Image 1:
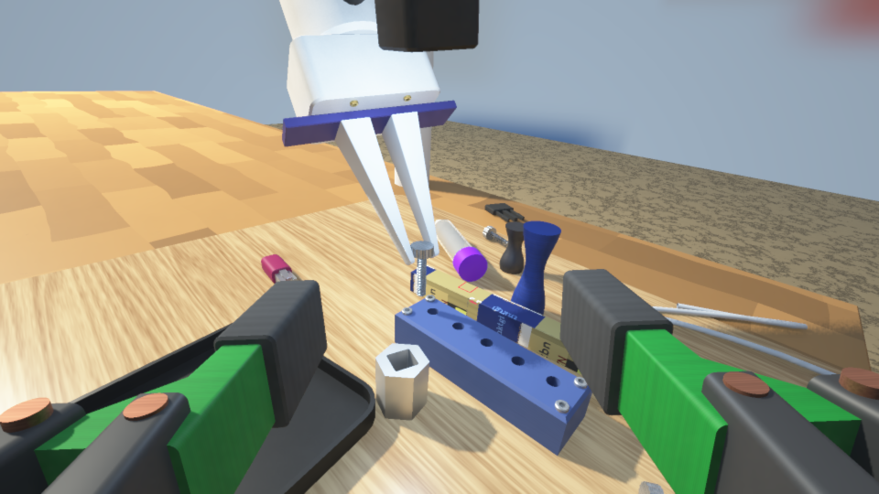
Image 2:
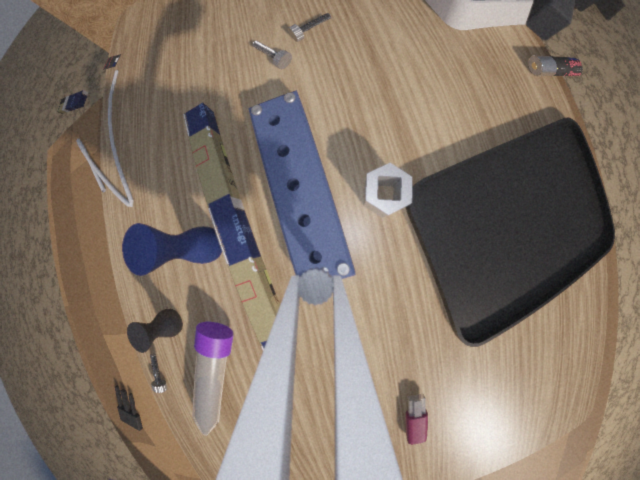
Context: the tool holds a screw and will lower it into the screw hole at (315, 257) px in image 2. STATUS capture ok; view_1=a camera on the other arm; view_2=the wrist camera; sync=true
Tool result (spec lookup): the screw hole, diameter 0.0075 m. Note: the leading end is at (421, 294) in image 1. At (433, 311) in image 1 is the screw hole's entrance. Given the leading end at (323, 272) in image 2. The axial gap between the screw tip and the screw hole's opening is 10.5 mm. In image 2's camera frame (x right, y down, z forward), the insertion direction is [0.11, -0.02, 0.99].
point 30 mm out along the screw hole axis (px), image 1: (435, 270)
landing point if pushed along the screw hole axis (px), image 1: (420, 307)
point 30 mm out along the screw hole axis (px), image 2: (306, 263)
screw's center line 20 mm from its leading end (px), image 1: (421, 266)
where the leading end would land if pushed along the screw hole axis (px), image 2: (325, 270)
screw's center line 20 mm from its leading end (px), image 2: (318, 280)
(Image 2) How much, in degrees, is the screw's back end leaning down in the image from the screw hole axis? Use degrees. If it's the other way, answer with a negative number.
+2
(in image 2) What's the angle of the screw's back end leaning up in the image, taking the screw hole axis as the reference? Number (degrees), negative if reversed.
-2
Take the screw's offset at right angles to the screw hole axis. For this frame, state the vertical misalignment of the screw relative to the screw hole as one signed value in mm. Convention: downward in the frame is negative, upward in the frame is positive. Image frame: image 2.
-6.9 mm
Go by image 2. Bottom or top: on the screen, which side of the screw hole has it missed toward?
bottom
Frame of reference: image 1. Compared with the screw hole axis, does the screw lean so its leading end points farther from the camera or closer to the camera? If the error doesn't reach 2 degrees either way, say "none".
none
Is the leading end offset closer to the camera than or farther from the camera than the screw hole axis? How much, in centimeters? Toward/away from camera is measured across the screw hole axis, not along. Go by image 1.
0.31 cm farther
